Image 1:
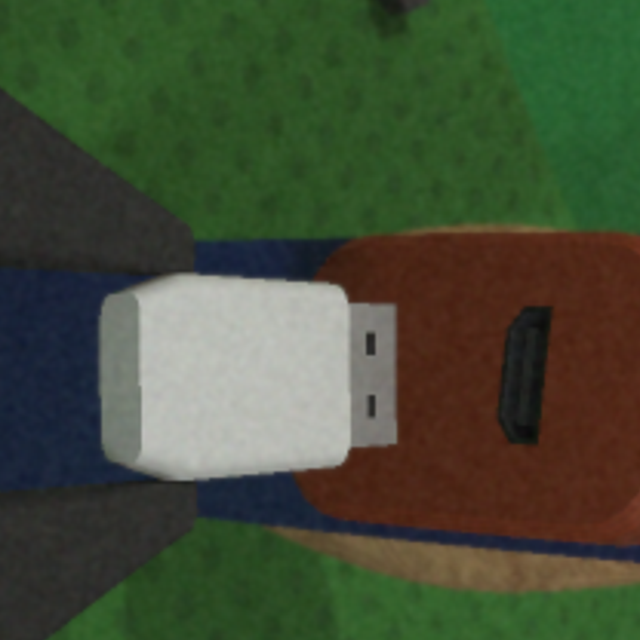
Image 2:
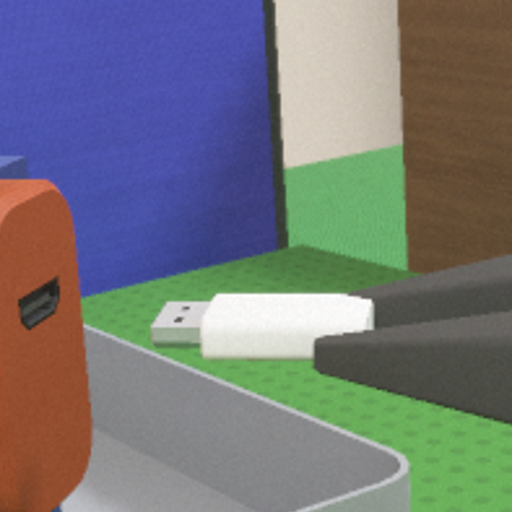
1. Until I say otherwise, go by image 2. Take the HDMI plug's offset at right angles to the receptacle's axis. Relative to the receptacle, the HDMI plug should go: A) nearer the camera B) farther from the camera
A
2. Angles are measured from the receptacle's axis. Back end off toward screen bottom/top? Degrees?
Toward screen top, 2.1°
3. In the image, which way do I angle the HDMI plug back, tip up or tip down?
Tip up
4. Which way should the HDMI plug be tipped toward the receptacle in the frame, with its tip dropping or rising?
rising
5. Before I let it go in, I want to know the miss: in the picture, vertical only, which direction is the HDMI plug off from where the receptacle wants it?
Down
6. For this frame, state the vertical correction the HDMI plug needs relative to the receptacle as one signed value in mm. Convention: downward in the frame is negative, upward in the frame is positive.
+3 mm
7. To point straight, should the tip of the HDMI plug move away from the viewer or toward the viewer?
away
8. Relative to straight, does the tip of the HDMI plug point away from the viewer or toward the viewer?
toward
